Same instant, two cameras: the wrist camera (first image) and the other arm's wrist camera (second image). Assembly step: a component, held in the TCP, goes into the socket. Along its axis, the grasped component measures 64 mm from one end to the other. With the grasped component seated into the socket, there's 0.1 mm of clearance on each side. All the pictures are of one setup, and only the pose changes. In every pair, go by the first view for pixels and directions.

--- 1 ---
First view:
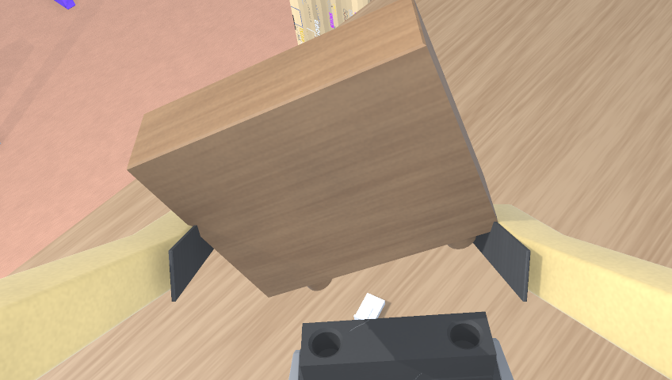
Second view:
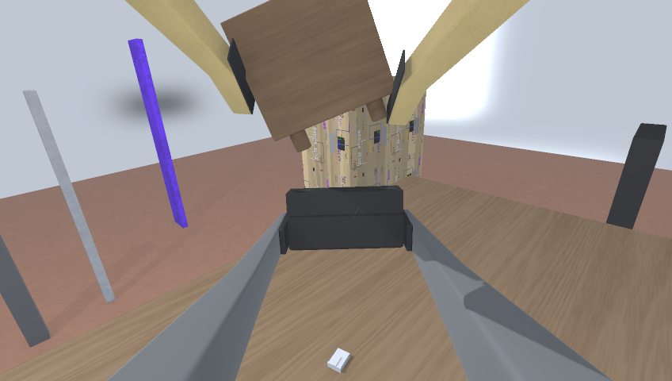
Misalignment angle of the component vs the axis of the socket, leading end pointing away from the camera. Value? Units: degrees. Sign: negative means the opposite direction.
+9
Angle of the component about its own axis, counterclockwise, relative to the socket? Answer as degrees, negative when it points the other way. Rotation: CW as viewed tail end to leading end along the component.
0
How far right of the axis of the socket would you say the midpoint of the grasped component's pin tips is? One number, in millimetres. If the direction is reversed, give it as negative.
-1
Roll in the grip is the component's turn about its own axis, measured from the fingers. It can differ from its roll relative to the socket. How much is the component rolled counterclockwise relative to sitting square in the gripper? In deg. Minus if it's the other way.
+2

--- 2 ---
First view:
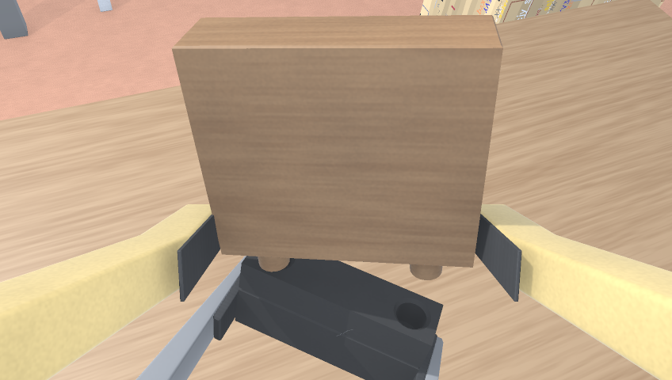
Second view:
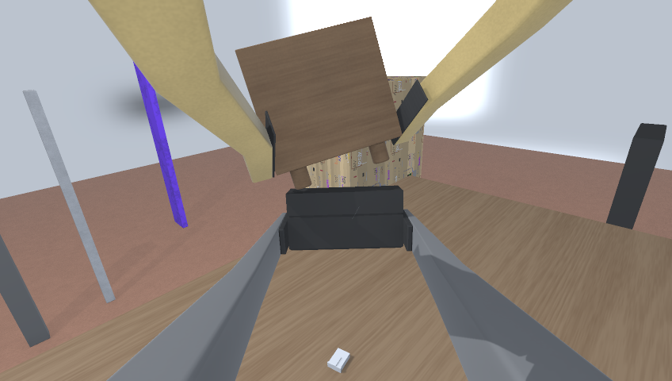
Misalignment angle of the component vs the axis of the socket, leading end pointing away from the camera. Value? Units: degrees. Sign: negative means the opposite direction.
-2
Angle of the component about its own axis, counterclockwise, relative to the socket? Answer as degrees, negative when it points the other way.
+13
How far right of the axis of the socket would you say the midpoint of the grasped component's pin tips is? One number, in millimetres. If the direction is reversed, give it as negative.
0
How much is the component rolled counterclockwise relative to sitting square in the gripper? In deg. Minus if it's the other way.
-7

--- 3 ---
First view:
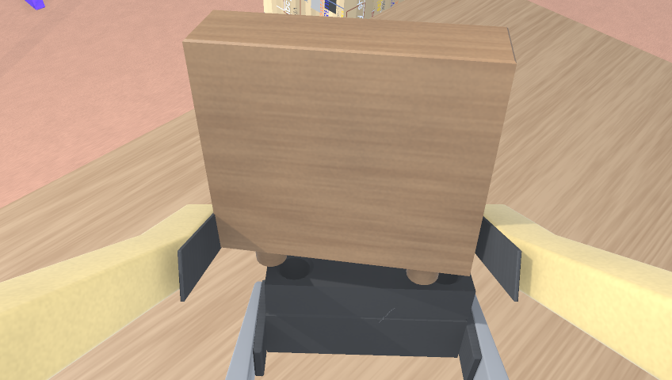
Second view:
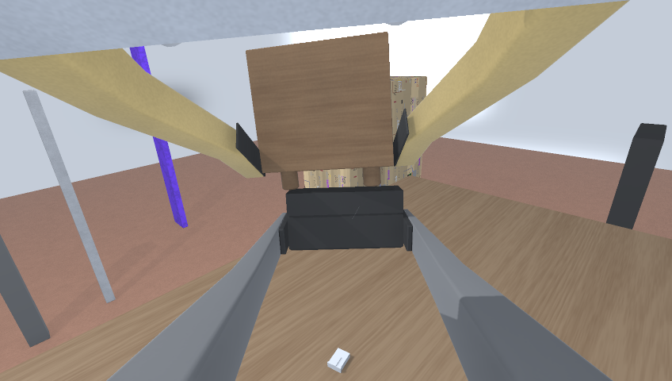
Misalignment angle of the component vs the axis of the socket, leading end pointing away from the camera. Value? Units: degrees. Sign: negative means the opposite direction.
+3
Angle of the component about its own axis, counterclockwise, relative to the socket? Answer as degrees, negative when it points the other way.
-9
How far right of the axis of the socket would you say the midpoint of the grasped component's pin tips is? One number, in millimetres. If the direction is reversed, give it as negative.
-6
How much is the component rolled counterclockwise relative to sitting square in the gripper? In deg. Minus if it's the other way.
-9

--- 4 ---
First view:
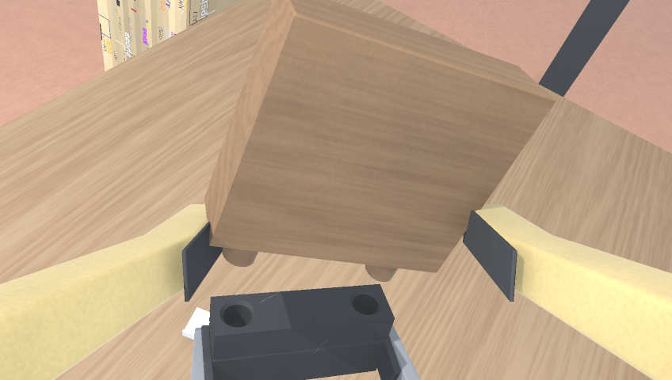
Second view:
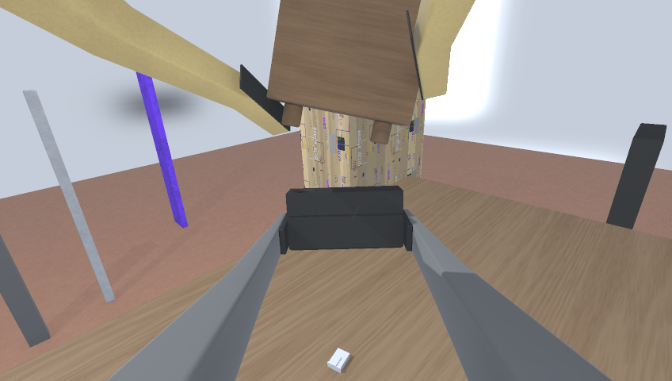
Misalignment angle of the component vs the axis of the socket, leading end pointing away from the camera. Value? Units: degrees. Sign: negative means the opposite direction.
-4
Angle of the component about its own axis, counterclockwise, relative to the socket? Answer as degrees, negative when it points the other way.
0
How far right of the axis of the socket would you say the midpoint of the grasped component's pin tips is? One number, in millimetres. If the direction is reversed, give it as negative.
0
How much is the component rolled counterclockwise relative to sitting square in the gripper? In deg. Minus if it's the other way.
+15

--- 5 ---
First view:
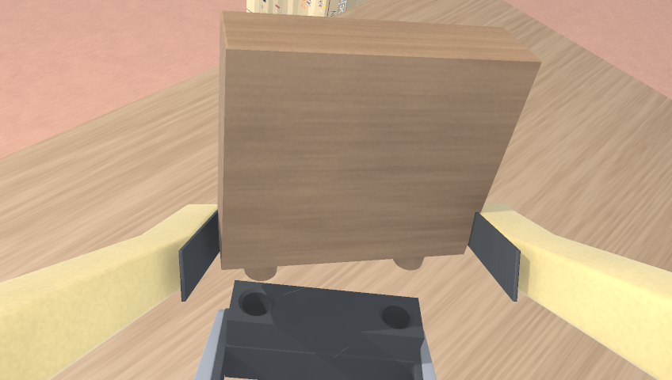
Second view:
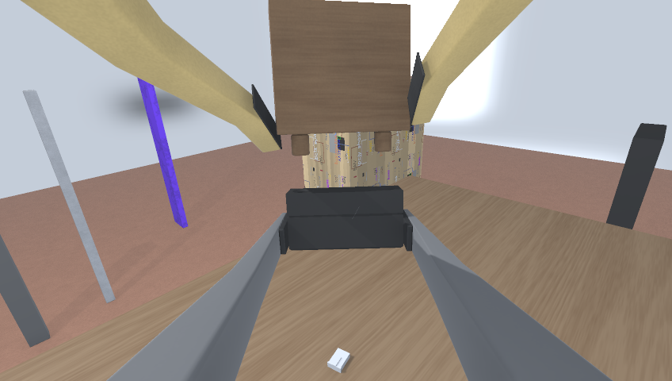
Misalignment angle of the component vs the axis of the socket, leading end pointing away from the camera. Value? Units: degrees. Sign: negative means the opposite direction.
0
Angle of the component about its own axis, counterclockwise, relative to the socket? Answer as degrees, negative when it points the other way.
+13
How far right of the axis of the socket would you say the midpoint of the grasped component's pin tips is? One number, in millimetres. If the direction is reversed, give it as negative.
0
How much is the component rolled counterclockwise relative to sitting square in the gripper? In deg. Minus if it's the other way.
+13

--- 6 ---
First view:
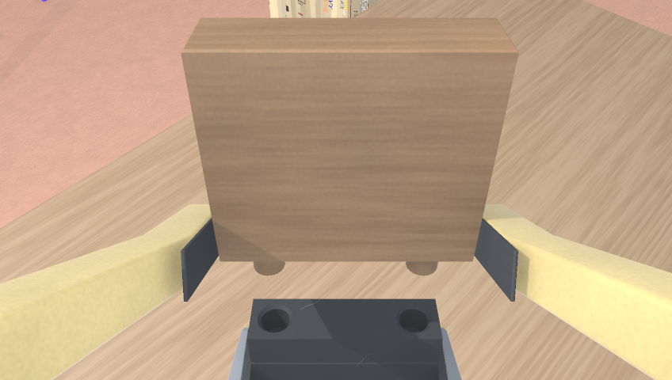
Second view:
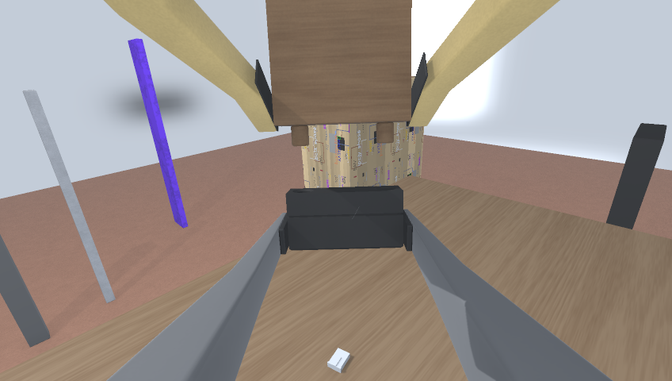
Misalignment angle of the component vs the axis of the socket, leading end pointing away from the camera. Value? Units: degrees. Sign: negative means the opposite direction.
0
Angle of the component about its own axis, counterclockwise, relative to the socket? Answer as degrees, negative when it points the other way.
0
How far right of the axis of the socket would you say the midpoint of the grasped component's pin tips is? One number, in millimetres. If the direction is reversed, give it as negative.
0
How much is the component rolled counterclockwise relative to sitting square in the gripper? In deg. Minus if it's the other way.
0
